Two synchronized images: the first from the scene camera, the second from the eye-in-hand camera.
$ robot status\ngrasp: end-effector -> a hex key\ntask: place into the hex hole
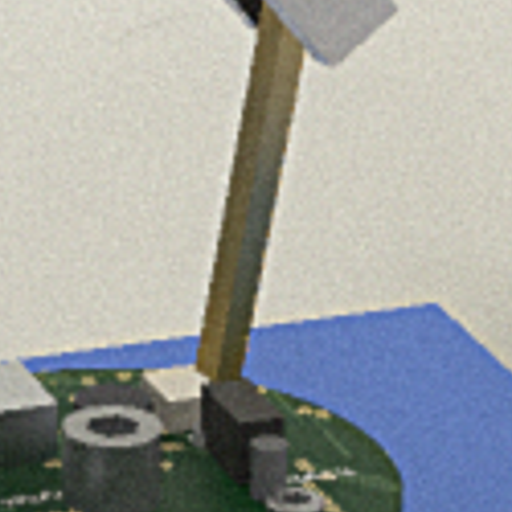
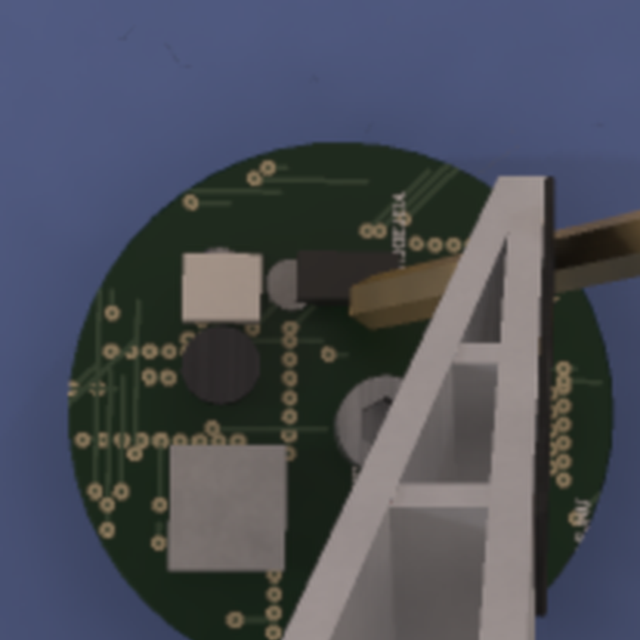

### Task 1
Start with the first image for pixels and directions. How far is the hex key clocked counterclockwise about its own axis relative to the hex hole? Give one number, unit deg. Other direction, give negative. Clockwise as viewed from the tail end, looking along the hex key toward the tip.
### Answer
0
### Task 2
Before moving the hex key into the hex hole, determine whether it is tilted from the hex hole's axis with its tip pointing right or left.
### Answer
left
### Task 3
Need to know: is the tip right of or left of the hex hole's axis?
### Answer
right
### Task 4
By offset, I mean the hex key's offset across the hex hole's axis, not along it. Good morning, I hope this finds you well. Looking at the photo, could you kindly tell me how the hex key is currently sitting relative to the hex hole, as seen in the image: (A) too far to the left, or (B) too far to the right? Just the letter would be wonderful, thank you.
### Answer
B
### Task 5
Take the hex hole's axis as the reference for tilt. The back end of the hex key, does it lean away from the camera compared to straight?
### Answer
No
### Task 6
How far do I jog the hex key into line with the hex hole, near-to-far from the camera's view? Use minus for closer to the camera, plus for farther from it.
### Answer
-5.1 mm
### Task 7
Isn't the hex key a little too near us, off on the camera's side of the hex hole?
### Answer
No
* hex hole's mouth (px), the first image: (112, 426)
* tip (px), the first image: (219, 367)
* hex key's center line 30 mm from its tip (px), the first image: (271, 93)
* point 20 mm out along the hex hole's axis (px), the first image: (114, 199)
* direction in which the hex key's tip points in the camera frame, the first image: [-0.10, 0.77, 0.64]
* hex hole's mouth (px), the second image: (386, 424)
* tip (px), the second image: (370, 302)
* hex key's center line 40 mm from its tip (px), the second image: (612, 249)
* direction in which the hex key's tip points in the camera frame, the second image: [-0.49, 0.10, 0.86]
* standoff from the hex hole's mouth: 3.1 mm
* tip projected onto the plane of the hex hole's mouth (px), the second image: (368, 307)
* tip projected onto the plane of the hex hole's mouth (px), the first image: (218, 402)
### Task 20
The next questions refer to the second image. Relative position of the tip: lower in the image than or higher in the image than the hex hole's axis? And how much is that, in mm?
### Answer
higher, 9.9 mm
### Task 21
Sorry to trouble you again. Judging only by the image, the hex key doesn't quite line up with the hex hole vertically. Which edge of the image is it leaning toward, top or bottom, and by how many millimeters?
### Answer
Top, 9.9 mm
